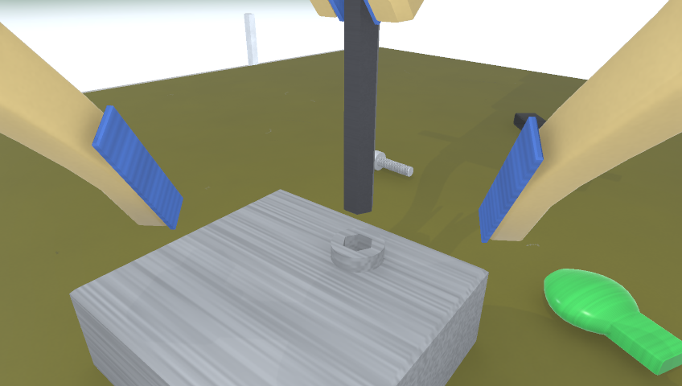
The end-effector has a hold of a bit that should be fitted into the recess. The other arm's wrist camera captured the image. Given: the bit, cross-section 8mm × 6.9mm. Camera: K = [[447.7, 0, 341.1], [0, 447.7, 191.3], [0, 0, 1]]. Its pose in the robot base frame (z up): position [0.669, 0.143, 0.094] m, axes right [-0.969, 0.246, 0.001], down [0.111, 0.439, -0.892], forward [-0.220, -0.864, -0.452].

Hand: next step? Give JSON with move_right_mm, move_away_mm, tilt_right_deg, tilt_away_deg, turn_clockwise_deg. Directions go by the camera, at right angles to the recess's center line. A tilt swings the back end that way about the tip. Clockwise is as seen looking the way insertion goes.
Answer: {"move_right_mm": 0.0, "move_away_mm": 0.0, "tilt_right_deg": 0, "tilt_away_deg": 0, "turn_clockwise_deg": 0}
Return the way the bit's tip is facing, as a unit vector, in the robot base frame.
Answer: [0.00, 0.00, -1.00]
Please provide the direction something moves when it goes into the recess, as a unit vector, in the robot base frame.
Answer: [0.00, 0.00, -1.00]
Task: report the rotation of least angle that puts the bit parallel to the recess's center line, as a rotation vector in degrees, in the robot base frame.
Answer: [0, 0, 0]
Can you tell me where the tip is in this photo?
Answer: (358, 208)
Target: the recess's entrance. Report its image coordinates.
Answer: (357, 242)
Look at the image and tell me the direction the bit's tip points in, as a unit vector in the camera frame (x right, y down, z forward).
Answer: [0.00, 0.89, 0.45]
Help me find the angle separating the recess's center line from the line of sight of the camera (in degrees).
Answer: 57°
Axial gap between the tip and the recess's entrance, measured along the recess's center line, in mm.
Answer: 10.2 mm
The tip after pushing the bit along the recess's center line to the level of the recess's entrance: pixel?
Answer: (357, 242)
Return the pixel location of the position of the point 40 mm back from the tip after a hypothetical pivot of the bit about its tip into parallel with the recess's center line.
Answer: (361, 40)
